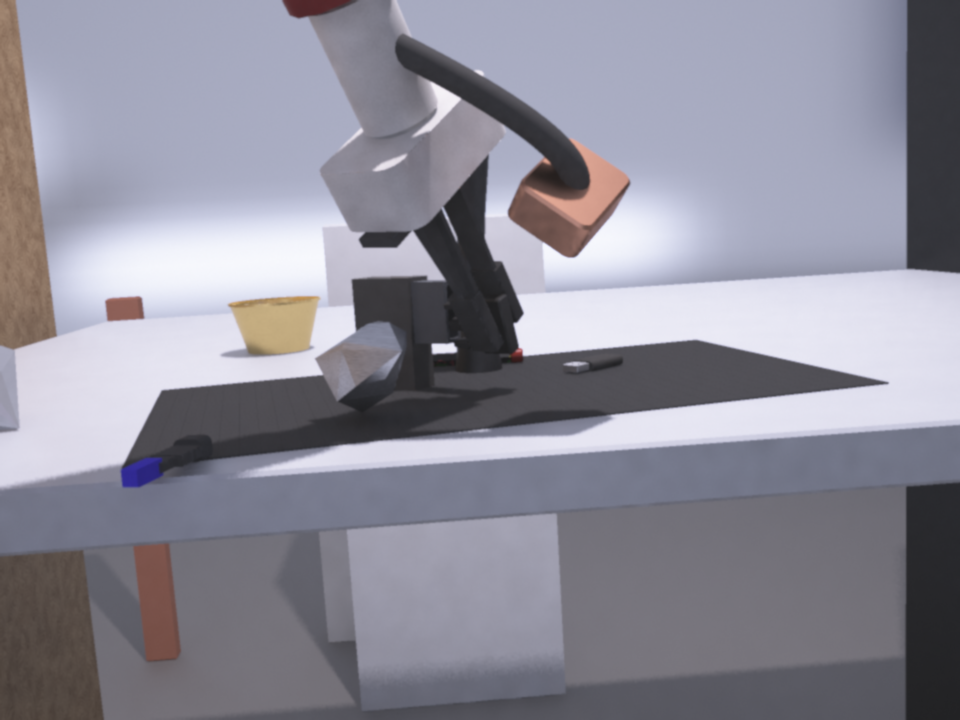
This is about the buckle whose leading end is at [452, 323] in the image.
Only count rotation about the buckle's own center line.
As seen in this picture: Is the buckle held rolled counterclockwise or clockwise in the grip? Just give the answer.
Clockwise
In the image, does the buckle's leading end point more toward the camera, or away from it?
Away
